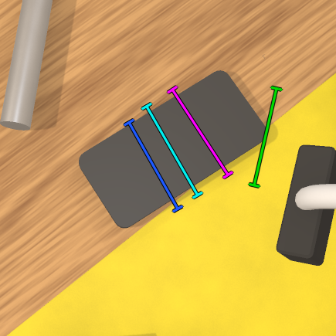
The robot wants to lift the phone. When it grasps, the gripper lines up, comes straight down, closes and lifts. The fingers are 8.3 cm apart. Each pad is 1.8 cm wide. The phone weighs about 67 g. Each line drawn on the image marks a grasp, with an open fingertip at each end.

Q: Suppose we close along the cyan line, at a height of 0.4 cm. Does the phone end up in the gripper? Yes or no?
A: Yes
